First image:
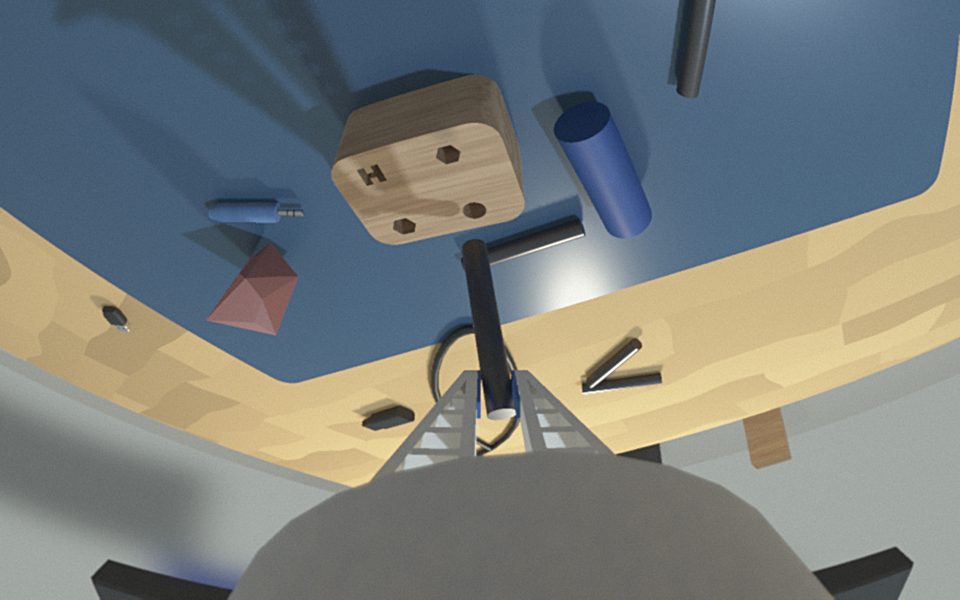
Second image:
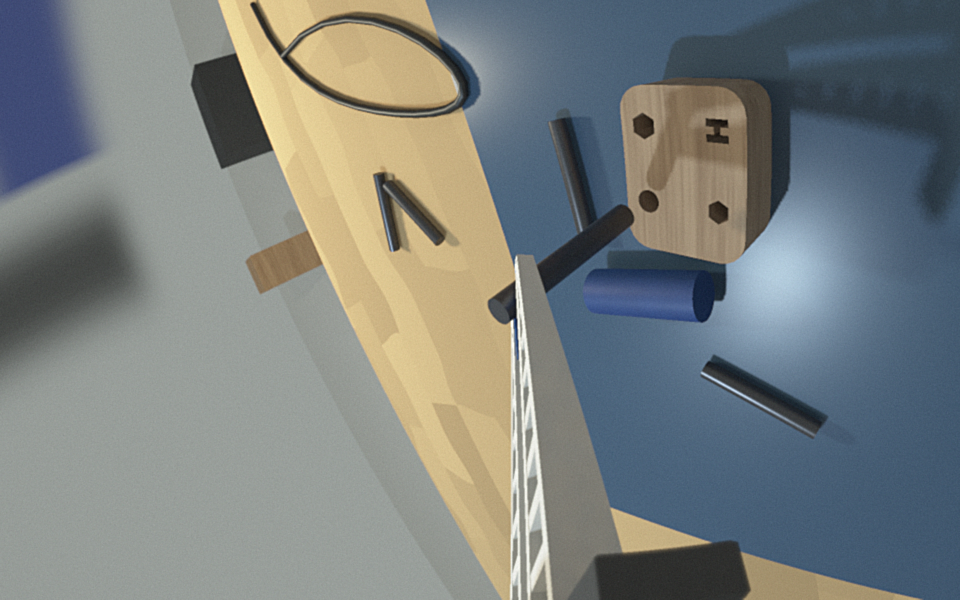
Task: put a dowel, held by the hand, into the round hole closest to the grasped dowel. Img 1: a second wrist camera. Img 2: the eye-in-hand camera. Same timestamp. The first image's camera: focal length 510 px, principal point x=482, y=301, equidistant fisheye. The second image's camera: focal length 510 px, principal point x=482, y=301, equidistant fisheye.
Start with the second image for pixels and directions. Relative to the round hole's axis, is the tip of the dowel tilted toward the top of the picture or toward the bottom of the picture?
Up
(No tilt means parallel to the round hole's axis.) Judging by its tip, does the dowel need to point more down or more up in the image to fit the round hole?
down
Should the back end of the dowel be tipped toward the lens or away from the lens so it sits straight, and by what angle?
Toward the lens, 6°
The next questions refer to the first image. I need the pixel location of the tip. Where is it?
x=473, y=246
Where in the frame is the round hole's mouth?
x=474, y=210
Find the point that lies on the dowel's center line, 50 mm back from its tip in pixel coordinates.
x=493, y=362
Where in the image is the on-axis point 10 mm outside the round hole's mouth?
x=474, y=228
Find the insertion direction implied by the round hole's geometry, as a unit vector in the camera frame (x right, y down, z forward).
[0.00, -0.83, 0.56]
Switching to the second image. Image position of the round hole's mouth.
x=648, y=201
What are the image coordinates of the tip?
x=624, y=215
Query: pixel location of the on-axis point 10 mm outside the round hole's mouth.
x=636, y=208
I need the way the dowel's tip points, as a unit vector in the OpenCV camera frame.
[0.72, -0.52, 0.46]
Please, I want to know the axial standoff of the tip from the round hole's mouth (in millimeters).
19.3 mm
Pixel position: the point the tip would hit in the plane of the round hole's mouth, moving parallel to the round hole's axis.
x=648, y=201
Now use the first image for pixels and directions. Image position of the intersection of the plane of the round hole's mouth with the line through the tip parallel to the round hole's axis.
x=474, y=210
